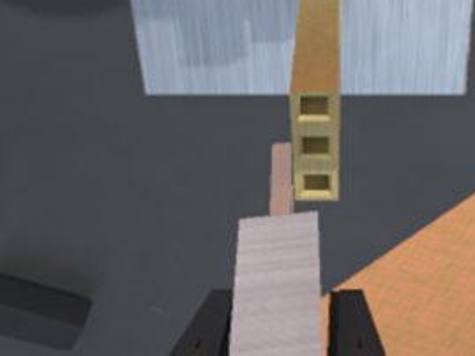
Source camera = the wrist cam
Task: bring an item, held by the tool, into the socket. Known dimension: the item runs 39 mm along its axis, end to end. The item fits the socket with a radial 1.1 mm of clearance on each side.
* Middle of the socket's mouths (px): (314, 148)
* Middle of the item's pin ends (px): (284, 191)
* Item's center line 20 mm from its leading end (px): (282, 315)
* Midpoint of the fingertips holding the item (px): (287, 309)
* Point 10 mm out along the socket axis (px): (311, 198)
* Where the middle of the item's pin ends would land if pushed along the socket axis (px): (289, 146)
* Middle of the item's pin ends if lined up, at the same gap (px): (312, 193)
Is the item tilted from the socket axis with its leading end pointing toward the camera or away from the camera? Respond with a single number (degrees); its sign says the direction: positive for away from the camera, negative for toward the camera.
+1.2
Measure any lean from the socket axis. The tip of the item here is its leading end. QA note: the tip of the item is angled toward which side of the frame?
Left
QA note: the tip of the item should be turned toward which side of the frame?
Right
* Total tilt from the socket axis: 5.3 degrees
